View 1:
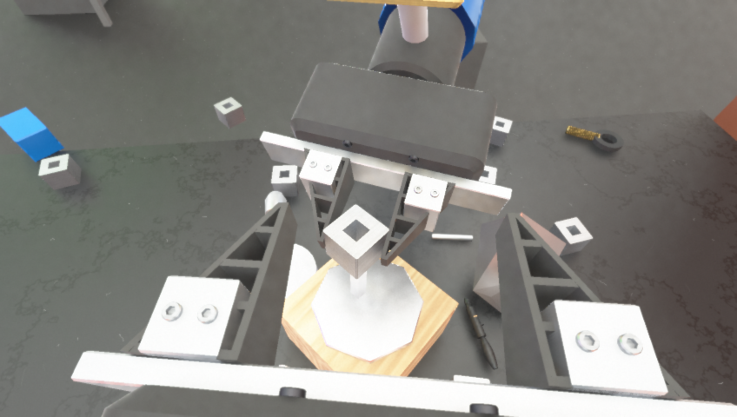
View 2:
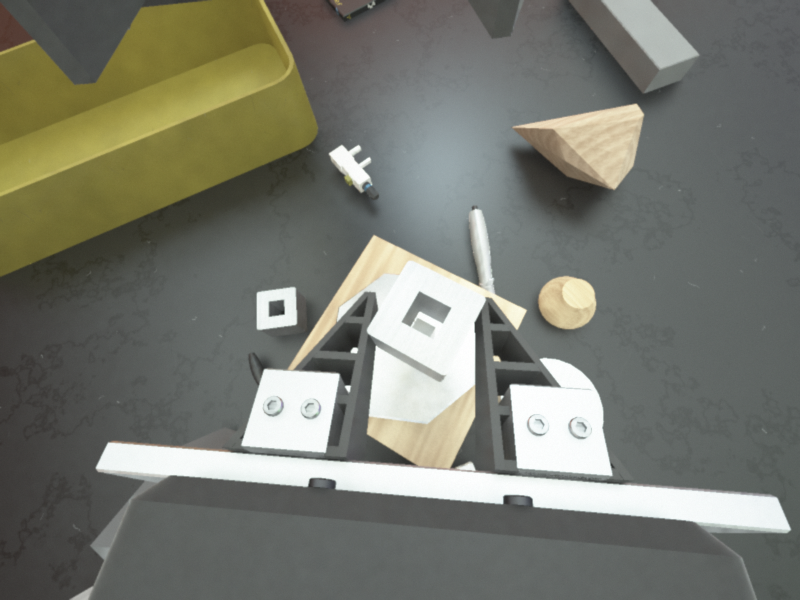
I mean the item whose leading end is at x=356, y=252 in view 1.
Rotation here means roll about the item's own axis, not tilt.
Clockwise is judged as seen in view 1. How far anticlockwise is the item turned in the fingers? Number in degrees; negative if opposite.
-26
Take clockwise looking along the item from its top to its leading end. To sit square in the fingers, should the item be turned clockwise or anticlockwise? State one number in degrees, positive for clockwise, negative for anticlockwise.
-26
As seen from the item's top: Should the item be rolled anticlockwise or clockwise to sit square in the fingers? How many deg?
anticlockwise, 26°
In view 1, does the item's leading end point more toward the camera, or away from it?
away
